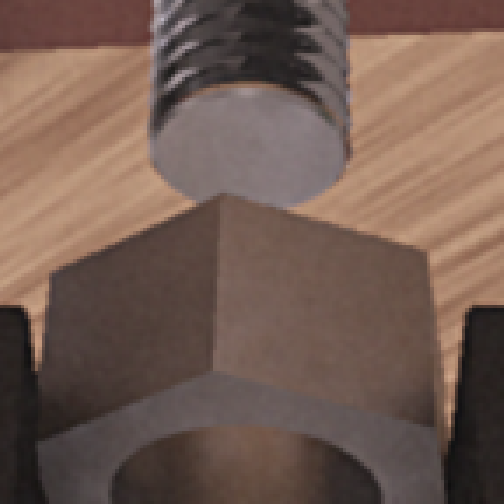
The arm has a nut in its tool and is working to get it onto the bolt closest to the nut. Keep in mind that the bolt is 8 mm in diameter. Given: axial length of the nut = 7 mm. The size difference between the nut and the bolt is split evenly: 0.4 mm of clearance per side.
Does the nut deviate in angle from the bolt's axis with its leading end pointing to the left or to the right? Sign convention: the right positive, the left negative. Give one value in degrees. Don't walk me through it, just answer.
0.9

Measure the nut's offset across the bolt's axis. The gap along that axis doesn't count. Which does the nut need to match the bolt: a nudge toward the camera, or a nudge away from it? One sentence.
It needs a nudge away from the camera.

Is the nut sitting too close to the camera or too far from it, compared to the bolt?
Too close

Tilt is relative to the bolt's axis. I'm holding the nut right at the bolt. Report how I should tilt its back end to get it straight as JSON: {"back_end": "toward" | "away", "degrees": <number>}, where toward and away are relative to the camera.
{"back_end": "away", "degrees": 1.8}

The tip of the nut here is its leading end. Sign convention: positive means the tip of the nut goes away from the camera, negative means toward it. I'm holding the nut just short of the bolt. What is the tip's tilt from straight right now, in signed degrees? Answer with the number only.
1.8
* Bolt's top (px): (249, 156)
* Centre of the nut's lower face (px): (252, 318)
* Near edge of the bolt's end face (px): (250, 92)
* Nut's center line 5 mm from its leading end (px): (248, 450)
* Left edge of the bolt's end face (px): (147, 154)
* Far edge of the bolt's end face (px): (248, 216)
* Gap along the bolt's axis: 7.6 mm
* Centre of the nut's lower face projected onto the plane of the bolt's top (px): (254, 140)
